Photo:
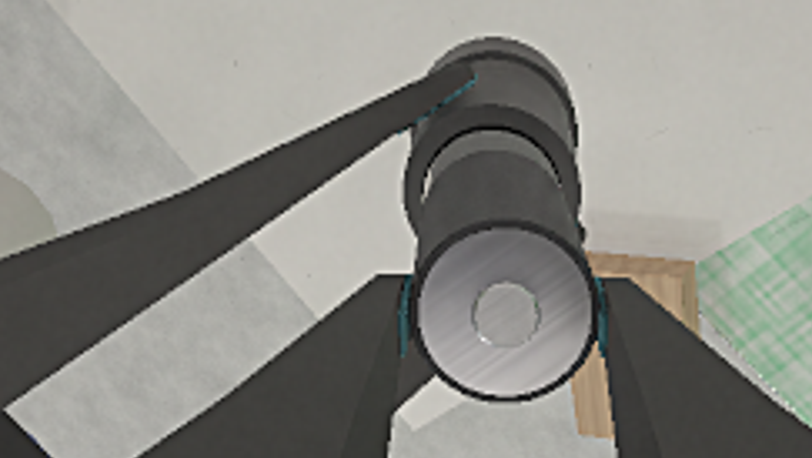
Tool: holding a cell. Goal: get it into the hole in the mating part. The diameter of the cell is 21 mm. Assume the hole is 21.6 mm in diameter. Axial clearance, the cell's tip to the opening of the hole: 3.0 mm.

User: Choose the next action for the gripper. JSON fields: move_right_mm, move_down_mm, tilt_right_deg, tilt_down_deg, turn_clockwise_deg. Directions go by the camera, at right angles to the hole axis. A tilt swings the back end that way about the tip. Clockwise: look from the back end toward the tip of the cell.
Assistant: {"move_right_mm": 0.0, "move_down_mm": 0.0, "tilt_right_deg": -2, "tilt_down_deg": 4, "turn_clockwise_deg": 0}
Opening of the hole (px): (492, 193)
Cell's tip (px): (492, 198)
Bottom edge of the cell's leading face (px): (494, 264)
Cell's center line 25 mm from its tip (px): (496, 231)
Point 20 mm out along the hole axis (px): (491, 227)
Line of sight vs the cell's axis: 10.3°
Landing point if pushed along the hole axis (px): (492, 193)
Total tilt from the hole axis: 4.0°
